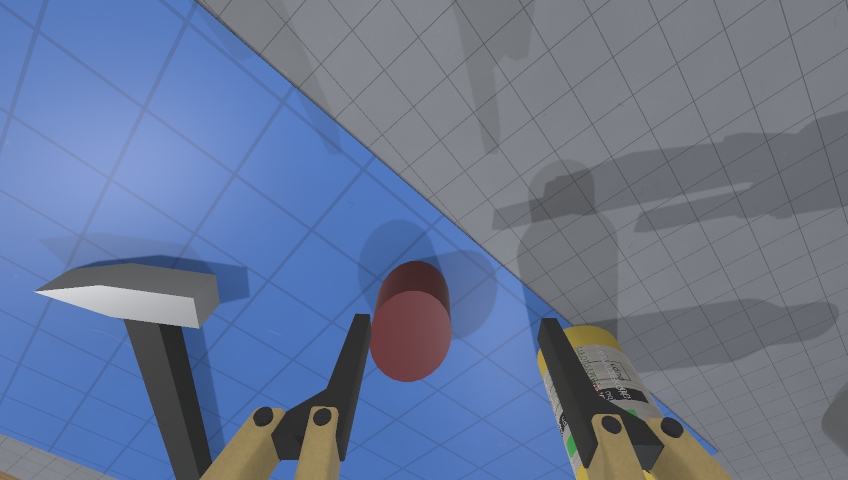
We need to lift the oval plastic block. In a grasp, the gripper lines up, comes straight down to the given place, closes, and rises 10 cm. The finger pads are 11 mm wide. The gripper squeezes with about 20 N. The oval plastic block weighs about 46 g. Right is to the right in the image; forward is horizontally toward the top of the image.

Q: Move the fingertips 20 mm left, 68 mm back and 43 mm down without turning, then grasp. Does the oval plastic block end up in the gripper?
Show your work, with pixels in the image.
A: Open fingertips: (355, 363) and (464, 366)
Their height above the table: 14 mm
Way in: clear.
The fingers overlap it by 12 mm from their tips.
They only catch its edge, so the first finger pushes it aside.
Answer: No.

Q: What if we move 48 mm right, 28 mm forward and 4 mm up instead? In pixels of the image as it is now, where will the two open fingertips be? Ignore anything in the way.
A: (511, 268) and (707, 272)
